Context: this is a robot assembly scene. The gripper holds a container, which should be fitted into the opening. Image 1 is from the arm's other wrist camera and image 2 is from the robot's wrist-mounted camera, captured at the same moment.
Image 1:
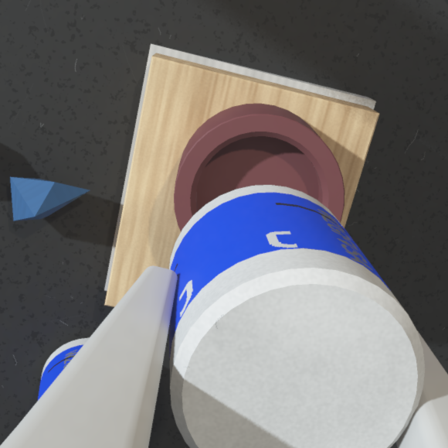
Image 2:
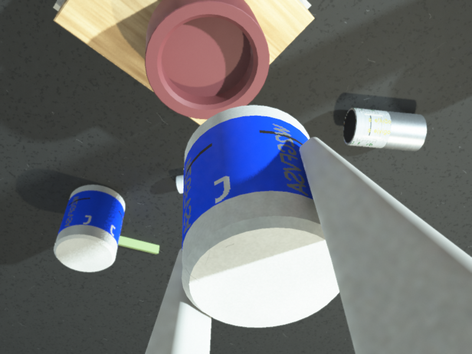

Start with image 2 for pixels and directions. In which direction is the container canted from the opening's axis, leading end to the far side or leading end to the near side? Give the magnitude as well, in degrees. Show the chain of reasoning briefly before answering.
If it were straight, the container would be seen about 36° from end-on
It's seen about 37° from end-on
Its rear end leans 37 - 36 = 1° to the far side, so its leading end points to the near side
So: Near side, 1 degree
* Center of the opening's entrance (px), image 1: [259, 201]
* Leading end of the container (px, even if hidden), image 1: [260, 272]
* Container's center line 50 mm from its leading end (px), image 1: [296, 377]
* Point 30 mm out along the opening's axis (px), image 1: [265, 225]
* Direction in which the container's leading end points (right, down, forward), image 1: [-0.11, -0.39, 0.92]
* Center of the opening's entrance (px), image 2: [208, 65]
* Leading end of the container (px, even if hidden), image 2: [248, 157]
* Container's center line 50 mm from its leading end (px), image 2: [264, 266]
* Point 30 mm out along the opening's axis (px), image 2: [213, 92]
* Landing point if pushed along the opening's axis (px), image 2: [222, 60]
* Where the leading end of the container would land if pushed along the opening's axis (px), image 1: [245, 188]

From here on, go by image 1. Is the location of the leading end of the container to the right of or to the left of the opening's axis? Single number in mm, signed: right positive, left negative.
-5.4

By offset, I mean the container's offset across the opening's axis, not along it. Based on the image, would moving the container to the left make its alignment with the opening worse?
Yes

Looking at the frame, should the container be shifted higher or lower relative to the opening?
Lower
